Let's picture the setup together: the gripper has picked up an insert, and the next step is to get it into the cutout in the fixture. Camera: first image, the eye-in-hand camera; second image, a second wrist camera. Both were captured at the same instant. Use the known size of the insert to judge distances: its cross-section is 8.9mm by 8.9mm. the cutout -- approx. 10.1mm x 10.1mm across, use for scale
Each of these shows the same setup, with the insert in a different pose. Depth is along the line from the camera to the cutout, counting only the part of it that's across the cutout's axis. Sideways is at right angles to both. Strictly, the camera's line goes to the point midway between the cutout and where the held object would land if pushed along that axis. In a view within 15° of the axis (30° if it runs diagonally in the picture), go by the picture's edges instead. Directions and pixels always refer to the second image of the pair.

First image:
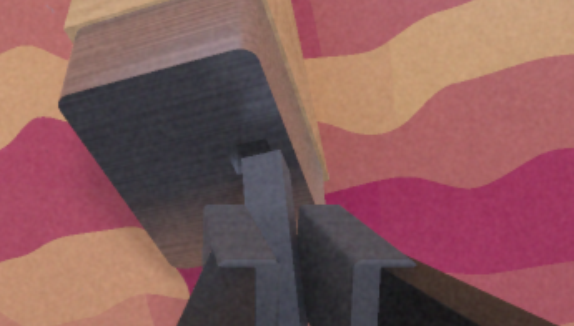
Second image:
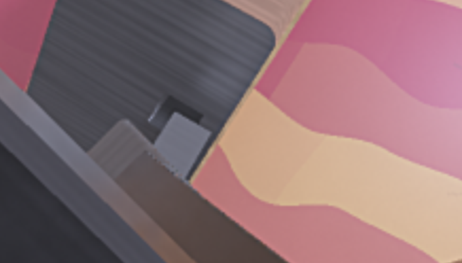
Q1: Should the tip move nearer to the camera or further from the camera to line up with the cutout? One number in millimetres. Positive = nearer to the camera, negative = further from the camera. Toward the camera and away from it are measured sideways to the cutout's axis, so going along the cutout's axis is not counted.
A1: -2
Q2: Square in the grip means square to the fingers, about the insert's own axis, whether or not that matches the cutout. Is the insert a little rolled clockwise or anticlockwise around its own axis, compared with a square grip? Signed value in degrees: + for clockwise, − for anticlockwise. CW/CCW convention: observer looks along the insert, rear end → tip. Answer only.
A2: -22
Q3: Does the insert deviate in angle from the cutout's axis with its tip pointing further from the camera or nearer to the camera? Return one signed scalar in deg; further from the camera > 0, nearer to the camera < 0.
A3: -6
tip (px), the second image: (185, 134)
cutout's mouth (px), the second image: (175, 118)

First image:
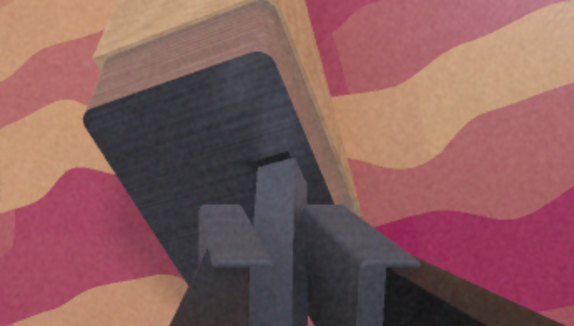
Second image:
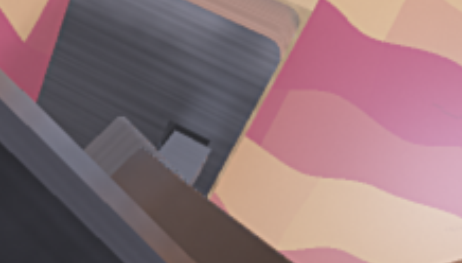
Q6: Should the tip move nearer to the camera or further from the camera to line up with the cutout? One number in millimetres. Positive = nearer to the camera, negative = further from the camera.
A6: 0
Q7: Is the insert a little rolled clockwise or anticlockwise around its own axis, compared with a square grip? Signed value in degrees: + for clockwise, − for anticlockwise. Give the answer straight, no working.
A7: -26
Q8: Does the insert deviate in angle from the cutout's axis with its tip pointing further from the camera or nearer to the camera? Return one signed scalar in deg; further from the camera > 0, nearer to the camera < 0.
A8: -3
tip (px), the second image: (185, 155)
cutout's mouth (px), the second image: (181, 147)

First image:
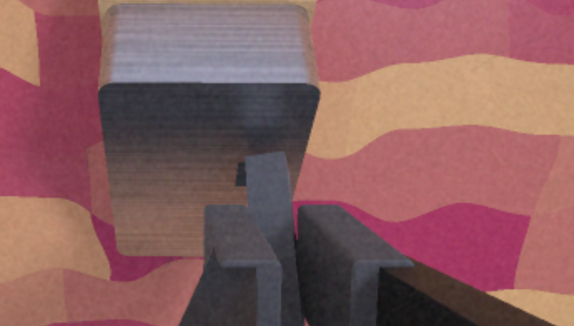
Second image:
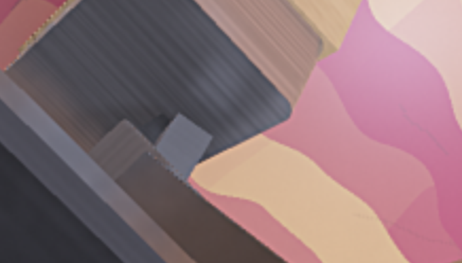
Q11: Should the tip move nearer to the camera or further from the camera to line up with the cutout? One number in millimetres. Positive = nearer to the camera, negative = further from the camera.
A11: -8
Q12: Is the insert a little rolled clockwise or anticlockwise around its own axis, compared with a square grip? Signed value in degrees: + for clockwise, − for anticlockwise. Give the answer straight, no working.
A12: -15
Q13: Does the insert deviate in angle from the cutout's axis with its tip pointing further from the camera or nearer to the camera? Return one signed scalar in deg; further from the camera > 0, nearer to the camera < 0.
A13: 1
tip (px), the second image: (186, 136)
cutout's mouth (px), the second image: (163, 136)

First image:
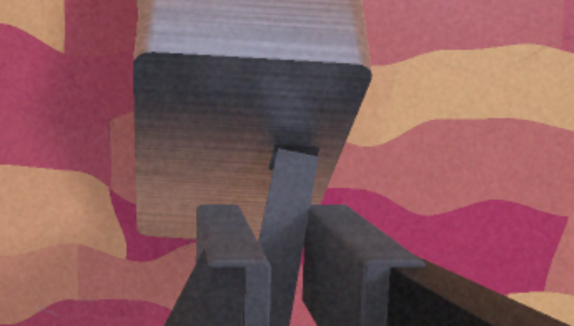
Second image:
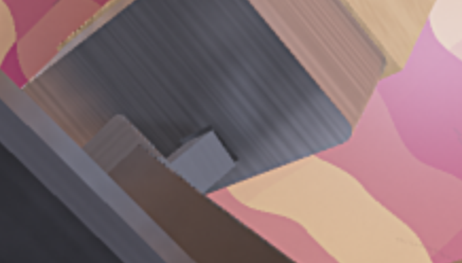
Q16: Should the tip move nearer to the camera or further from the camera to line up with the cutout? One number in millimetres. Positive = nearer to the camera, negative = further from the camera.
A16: -2
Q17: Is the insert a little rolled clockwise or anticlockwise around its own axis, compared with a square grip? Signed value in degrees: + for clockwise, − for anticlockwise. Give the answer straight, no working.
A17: -1
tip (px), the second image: (210, 153)
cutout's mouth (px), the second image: (208, 149)

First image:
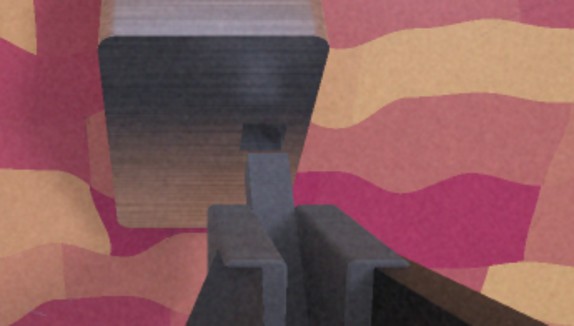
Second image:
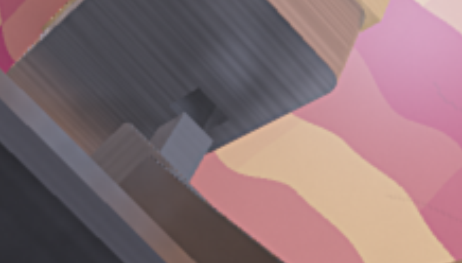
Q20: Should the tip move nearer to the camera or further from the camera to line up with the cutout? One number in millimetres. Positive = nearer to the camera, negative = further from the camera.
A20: 0
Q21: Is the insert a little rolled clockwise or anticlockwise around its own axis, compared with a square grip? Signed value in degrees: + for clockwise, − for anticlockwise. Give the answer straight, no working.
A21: 0
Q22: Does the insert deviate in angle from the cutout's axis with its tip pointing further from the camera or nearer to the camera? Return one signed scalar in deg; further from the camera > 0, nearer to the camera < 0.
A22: 0
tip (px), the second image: (185, 134)
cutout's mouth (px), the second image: (198, 112)
